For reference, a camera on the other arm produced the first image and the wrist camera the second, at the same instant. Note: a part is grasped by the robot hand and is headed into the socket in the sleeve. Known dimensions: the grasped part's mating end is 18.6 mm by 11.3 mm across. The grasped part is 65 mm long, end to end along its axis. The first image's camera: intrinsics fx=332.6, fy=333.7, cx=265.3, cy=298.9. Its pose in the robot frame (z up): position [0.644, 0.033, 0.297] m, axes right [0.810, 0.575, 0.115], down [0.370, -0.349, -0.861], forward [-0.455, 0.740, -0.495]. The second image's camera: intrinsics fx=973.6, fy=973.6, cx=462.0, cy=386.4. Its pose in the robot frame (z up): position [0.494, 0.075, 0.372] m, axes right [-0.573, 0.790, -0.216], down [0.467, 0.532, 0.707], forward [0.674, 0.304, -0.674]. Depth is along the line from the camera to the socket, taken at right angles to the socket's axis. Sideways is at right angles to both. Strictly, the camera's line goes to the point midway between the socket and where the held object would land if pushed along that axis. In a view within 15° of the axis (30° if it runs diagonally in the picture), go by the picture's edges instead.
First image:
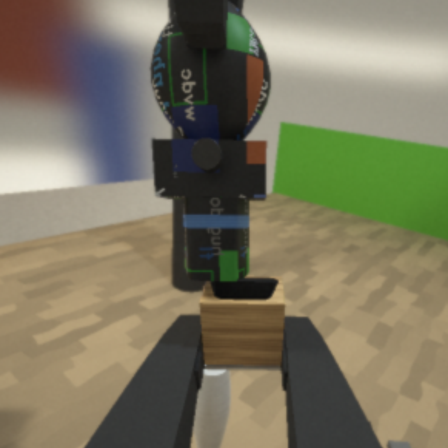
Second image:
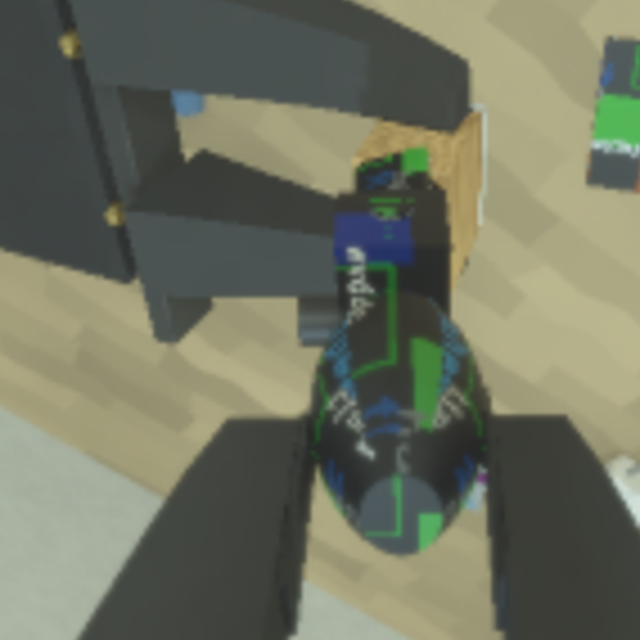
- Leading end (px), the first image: (216, 277)
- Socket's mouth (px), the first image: (243, 288)
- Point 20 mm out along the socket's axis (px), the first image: (243, 220)
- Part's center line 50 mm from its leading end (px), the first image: (211, 77)
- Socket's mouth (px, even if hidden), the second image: (402, 232)
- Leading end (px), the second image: (393, 199)
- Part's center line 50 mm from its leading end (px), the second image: (398, 421)
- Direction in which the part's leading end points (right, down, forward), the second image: [-0.07, -0.65, 0.75]
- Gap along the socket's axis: 3 mm
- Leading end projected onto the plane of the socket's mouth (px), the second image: (399, 188)
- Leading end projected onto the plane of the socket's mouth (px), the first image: (216, 287)

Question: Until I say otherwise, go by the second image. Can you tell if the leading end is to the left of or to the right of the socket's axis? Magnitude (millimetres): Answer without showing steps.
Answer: Left, 4 mm

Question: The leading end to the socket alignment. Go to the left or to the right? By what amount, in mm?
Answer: Right, 4 mm

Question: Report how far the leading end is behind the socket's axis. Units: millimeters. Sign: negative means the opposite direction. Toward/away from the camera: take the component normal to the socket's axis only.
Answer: -7

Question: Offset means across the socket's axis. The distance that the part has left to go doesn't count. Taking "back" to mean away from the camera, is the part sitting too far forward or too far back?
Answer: too far forward

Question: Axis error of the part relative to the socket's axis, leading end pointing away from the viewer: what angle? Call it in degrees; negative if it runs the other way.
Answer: 8.6

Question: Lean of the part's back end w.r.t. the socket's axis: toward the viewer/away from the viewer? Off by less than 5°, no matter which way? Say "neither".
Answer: Toward

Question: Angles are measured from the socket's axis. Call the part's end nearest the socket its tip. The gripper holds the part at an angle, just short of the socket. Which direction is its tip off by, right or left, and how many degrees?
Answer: Left, 15.5 degrees

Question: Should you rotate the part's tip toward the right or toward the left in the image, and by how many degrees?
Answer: Toward the right, 15.5°
